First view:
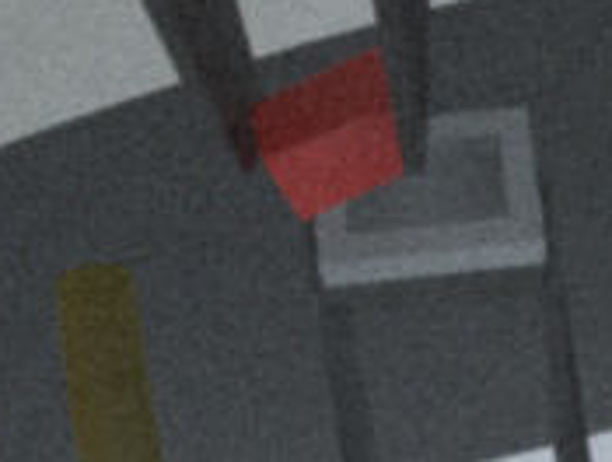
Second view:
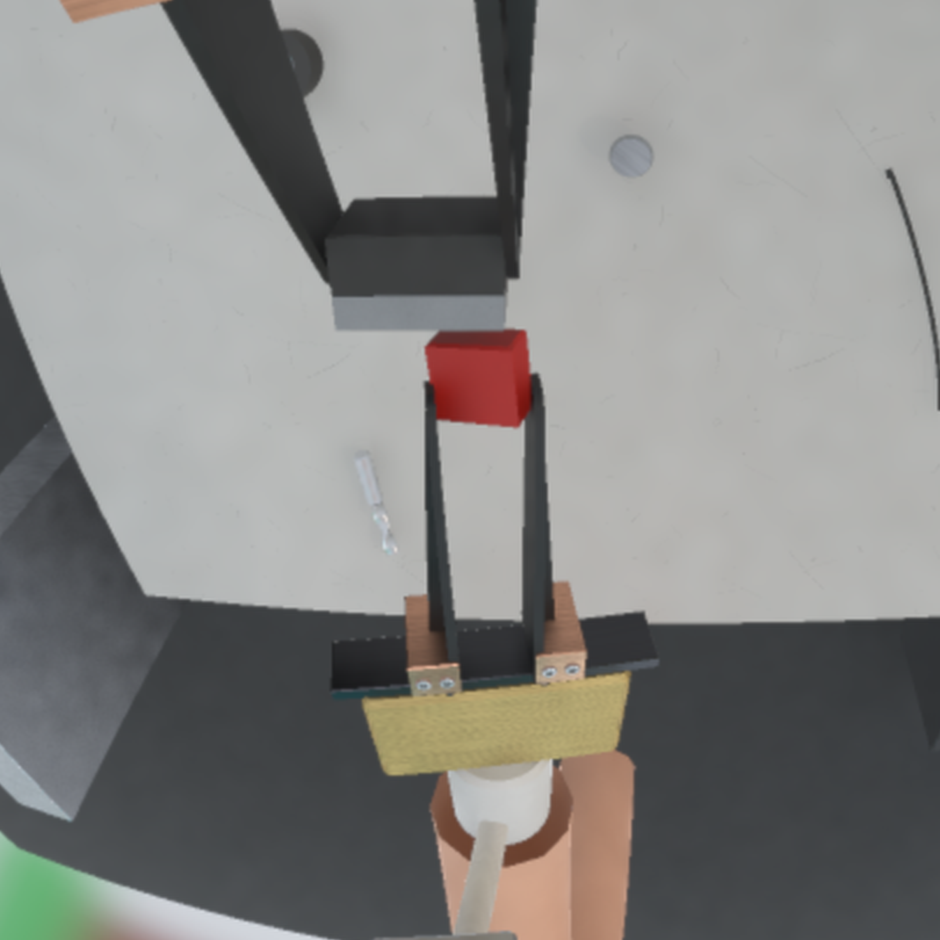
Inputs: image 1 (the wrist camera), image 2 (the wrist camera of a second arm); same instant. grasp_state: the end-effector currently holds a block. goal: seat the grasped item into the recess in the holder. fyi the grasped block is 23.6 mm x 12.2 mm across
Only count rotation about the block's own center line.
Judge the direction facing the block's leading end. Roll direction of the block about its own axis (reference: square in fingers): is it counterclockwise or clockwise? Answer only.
clockwise
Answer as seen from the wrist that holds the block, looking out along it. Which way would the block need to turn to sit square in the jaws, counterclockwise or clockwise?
clockwise
